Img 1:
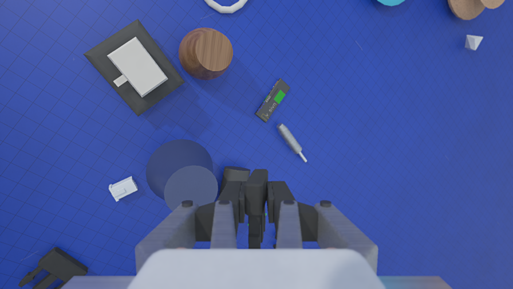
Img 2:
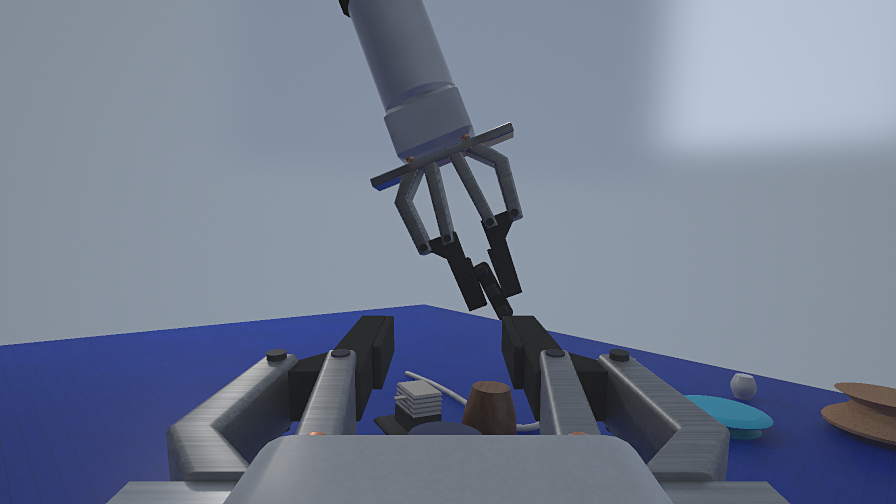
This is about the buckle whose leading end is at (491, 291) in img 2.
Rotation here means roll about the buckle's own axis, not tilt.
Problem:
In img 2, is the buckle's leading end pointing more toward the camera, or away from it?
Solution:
Toward
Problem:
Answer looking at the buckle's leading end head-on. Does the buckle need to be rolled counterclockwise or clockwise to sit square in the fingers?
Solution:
Clockwise
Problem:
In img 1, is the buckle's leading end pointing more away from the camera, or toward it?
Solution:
Away
